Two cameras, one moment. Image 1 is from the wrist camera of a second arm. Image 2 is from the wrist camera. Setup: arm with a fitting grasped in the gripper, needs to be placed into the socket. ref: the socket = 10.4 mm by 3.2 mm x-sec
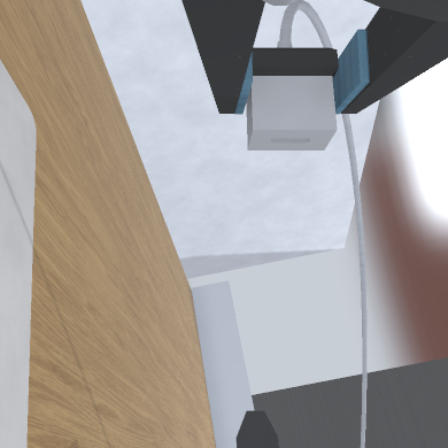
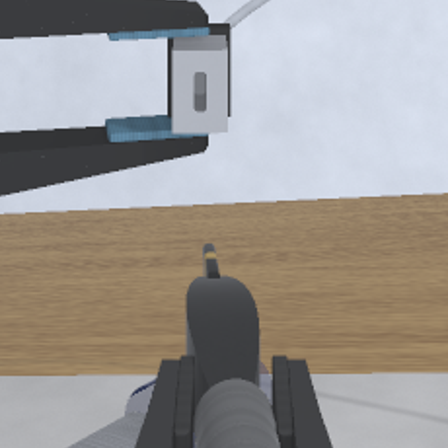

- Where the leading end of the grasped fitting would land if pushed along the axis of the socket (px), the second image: (200, 137)
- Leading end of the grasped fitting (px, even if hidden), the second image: (206, 256)
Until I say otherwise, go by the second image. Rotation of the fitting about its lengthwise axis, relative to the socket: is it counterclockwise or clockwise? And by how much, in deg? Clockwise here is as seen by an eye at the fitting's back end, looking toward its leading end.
0°
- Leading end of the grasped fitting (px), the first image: (255, 410)
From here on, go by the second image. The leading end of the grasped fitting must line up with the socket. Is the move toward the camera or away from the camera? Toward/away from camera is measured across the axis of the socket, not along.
Toward
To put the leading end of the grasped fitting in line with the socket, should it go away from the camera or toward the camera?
Toward
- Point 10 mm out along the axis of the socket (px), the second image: (201, 104)
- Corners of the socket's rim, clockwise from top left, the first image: (271, 138), (311, 138), (308, 142), (270, 142)
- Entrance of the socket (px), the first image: (290, 140)
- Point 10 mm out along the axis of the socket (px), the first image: (292, 176)
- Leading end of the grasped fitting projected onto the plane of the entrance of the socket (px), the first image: (246, 140)
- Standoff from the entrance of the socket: 0.0659 m
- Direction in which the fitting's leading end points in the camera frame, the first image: [-0.05, -0.96, 0.28]
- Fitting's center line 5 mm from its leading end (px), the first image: (256, 434)
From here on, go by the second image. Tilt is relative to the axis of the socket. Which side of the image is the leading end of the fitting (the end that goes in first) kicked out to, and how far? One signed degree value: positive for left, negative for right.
3°
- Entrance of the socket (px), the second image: (200, 91)
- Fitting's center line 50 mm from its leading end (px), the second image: (230, 402)
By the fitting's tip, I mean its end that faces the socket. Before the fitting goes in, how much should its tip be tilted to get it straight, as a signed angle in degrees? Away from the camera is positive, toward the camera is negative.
-2°
